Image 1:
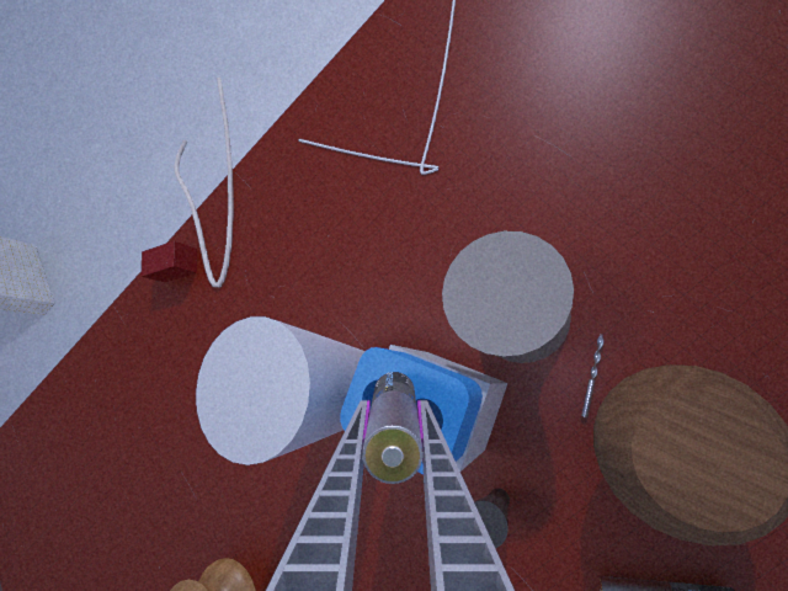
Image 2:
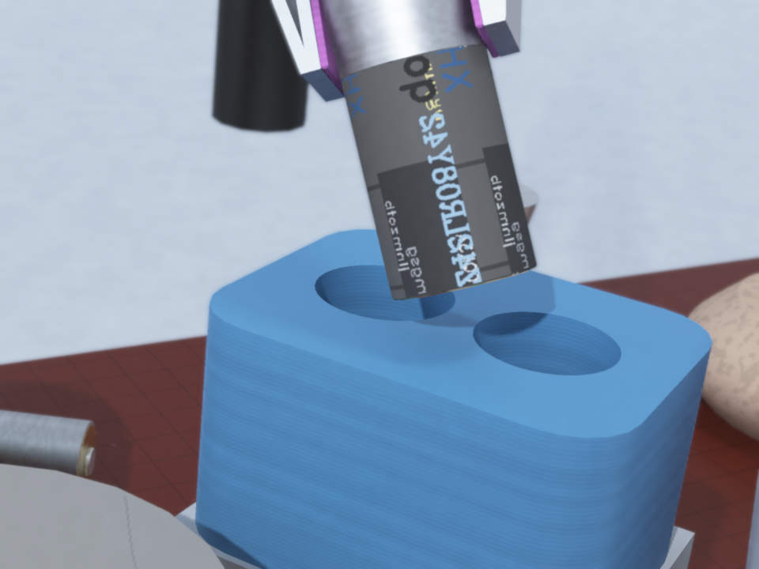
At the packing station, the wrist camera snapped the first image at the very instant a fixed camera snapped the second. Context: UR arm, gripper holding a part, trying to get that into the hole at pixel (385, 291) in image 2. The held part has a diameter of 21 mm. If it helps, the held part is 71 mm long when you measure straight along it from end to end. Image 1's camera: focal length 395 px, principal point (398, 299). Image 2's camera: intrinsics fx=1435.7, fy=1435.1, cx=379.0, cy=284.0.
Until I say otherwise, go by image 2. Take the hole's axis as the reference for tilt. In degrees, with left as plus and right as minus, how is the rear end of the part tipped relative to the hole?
+20°
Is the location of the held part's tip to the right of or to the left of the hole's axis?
Right
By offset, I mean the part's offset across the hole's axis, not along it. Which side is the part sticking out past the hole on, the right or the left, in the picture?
right
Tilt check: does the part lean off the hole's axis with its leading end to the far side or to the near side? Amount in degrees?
Near side, 19 deg
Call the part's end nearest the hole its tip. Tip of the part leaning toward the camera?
Yes
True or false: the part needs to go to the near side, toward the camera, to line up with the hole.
False
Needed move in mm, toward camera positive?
-15.5 mm
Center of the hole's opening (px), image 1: (423, 419)
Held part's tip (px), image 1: (394, 391)
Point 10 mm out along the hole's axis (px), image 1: (416, 421)
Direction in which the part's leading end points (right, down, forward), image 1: [0.00, -0.09, 1.00]
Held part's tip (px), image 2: (465, 284)
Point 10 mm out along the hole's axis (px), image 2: (392, 231)
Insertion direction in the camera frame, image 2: [-0.10, 0.92, 0.38]
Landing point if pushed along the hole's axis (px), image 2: (457, 342)
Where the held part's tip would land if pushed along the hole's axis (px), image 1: (401, 390)
